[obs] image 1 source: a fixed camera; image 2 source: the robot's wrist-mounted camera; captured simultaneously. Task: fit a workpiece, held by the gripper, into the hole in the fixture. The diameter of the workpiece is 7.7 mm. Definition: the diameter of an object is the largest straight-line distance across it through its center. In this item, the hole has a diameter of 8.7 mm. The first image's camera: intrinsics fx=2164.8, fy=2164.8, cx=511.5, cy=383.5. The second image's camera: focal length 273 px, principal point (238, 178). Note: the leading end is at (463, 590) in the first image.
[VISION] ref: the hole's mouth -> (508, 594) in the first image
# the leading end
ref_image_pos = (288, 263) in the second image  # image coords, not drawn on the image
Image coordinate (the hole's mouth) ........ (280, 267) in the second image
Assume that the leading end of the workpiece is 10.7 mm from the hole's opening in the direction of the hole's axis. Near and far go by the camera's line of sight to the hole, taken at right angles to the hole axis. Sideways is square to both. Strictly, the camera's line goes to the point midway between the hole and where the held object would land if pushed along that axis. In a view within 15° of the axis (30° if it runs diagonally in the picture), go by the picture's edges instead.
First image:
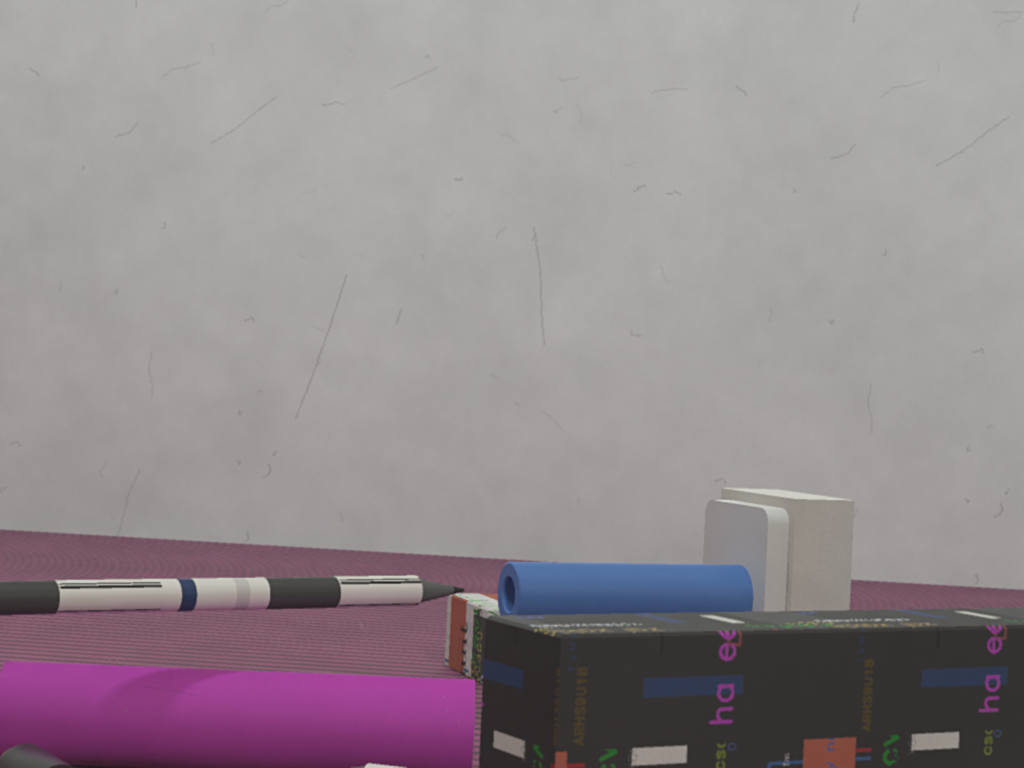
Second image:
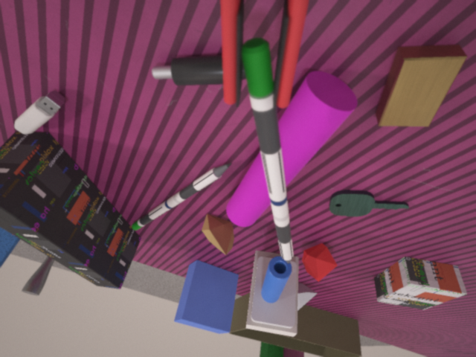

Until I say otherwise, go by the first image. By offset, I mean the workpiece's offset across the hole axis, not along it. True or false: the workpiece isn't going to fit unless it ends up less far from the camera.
True
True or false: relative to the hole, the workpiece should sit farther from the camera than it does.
False
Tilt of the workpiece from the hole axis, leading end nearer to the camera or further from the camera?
Further
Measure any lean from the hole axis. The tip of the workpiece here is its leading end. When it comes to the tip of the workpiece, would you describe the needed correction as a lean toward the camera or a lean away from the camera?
Toward
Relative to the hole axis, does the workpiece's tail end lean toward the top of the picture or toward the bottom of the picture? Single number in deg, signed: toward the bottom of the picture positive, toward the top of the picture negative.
+1
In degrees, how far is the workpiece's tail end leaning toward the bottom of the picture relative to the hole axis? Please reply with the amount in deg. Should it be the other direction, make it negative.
+1
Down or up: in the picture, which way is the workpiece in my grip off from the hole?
up
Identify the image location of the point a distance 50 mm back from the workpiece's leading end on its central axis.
(289, 593)
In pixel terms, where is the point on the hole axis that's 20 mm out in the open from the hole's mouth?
(434, 593)
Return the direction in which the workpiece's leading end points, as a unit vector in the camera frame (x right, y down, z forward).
[0.84, 0.04, 0.55]
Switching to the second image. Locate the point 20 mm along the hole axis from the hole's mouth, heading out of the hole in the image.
(284, 256)
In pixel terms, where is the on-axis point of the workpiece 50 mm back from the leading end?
(282, 227)
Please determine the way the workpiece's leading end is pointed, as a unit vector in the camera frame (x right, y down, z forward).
[0.20, 0.62, 0.75]
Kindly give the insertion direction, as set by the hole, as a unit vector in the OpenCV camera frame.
[-0.01, 0.61, 0.79]
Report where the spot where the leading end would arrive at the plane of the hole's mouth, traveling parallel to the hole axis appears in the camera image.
(286, 269)
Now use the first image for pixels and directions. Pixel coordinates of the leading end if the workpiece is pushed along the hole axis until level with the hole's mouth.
(502, 590)
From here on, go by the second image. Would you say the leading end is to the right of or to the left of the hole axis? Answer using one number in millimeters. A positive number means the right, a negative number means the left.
+4
